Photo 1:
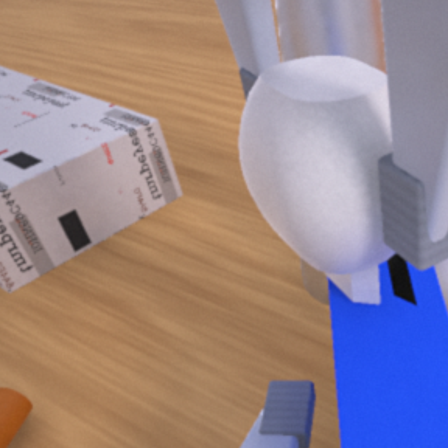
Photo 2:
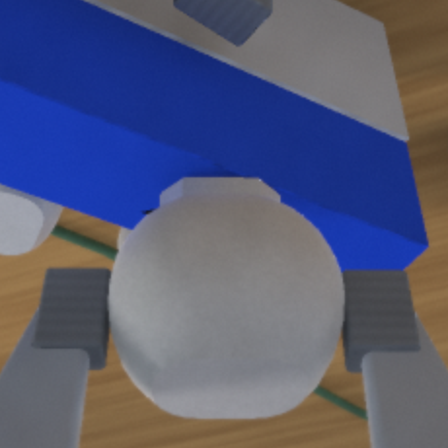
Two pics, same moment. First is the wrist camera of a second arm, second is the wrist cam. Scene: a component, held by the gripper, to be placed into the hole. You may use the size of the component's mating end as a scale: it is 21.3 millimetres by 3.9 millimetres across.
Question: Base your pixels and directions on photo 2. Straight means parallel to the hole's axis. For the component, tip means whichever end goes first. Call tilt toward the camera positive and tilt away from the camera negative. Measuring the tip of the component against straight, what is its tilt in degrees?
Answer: +2°
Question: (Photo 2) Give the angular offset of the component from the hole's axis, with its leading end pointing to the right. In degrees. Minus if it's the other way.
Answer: -2
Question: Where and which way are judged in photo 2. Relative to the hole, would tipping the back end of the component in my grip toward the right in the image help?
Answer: No
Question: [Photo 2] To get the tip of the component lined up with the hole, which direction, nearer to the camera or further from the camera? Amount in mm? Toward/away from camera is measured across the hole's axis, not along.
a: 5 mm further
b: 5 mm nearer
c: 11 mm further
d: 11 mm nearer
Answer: c
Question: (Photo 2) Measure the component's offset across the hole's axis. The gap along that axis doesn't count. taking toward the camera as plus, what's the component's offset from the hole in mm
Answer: +11 mm
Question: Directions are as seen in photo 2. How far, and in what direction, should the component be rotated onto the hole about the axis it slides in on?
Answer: 26 degrees clockwise
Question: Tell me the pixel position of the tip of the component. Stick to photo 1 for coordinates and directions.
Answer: x=345, y=283
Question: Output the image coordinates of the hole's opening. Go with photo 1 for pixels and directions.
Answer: x=399, y=273
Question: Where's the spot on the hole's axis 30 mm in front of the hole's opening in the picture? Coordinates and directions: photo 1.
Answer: x=392, y=136
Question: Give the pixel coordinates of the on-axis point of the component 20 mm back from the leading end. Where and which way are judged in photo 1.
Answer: x=335, y=194
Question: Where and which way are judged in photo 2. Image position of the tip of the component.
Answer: x=220, y=184
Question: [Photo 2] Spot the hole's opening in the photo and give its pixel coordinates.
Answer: x=198, y=224
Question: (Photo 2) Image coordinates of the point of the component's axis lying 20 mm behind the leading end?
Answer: x=224, y=276
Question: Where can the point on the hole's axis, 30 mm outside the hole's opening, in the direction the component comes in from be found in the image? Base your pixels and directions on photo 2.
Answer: x=196, y=361
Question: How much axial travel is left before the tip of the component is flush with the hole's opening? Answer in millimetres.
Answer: 1 mm
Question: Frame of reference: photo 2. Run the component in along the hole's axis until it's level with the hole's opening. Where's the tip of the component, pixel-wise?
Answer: x=220, y=182
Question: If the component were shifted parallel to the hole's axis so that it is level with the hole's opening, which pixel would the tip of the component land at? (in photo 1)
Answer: x=345, y=285
